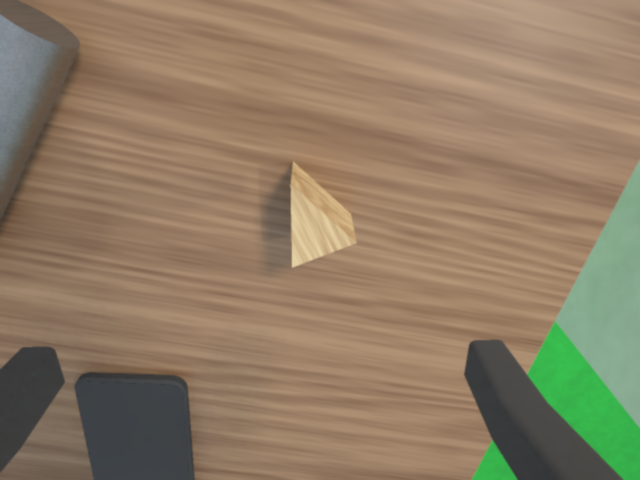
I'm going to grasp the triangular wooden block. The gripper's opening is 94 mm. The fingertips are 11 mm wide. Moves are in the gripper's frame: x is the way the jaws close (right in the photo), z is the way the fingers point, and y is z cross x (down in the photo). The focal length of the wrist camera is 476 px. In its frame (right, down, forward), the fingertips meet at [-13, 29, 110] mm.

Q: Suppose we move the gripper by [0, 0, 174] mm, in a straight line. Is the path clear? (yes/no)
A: no

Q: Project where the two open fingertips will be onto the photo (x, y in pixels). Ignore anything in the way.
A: [206, 156] and [374, 154]

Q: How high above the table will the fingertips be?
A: -20 mm
